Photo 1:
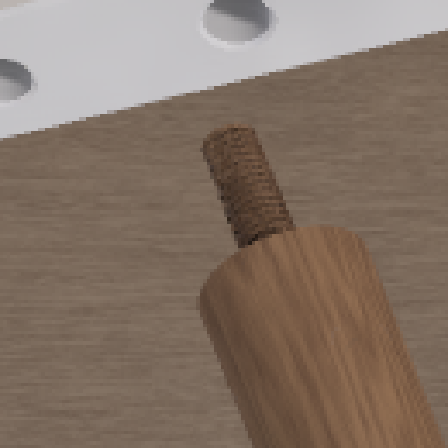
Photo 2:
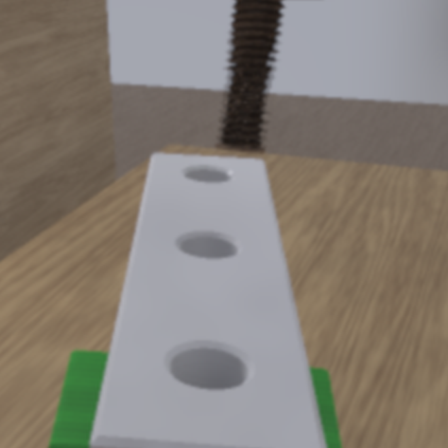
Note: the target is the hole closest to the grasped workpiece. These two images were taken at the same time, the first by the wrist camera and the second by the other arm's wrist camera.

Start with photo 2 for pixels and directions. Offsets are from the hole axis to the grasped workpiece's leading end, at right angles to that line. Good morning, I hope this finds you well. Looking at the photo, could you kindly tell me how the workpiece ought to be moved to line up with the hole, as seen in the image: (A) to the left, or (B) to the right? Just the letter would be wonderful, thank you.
A

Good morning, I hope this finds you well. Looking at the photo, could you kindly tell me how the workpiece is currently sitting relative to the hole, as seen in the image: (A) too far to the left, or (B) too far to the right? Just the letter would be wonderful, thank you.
B

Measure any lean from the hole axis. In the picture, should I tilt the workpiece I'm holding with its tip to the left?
No

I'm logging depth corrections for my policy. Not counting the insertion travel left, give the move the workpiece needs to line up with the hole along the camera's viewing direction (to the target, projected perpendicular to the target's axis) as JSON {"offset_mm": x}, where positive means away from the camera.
{"offset_mm": 3.3}

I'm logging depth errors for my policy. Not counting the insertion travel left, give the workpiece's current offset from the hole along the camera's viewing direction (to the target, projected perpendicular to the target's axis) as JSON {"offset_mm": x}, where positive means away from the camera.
{"offset_mm": -3.3}

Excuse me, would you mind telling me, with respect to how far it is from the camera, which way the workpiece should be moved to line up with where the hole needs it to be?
Farther from the camera

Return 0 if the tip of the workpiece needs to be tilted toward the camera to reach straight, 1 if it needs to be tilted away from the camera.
1

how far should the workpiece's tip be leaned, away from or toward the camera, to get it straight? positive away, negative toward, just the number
+14°
